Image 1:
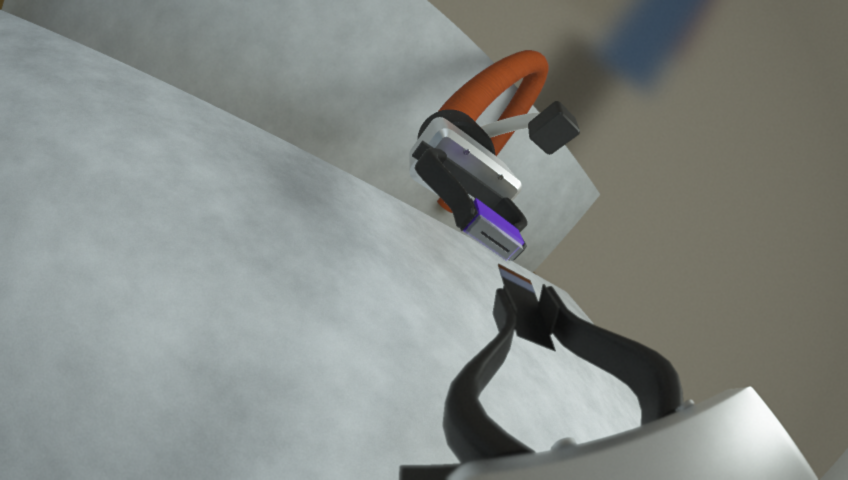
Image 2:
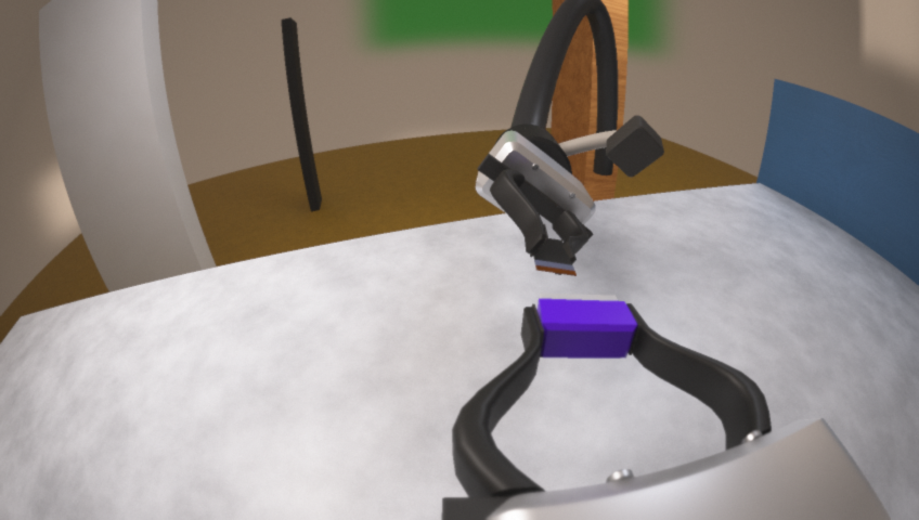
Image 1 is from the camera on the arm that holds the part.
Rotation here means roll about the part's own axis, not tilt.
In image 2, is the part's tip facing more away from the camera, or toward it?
Toward

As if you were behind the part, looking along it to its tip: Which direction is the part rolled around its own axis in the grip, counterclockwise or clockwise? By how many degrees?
28° clockwise
